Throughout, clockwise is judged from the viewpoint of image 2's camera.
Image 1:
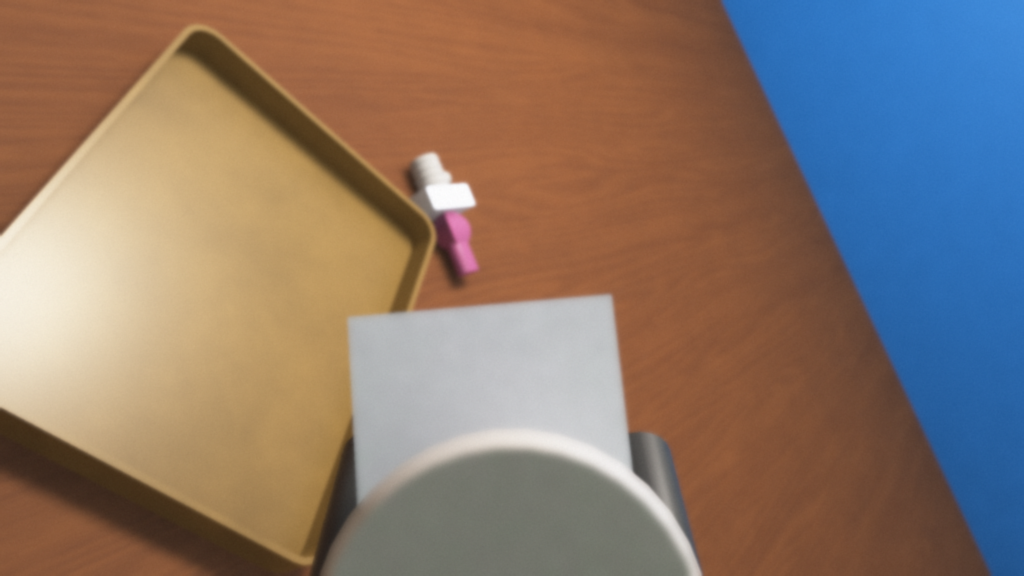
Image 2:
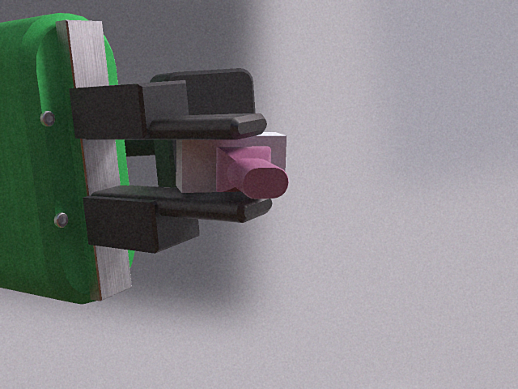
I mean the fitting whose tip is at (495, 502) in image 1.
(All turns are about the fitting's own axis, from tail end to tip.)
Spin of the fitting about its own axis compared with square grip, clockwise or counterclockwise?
Clockwise
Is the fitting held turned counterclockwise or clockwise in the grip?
Clockwise
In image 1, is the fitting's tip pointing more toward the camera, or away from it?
Away
